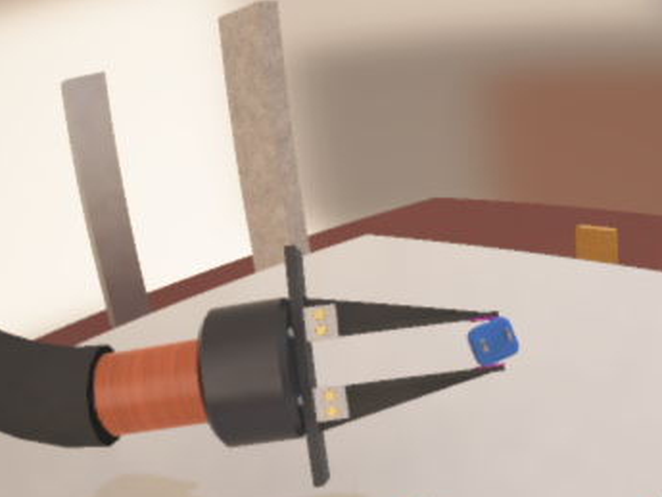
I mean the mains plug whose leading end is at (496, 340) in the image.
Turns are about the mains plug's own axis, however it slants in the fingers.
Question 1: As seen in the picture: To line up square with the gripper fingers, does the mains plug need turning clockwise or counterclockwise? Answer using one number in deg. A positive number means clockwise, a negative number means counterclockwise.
16
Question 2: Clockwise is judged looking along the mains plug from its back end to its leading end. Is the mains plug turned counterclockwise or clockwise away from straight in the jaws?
clockwise
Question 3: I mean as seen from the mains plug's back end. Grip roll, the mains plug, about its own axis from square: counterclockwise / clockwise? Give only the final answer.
clockwise
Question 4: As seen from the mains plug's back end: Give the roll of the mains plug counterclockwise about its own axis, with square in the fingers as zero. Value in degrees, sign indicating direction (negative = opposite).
-16
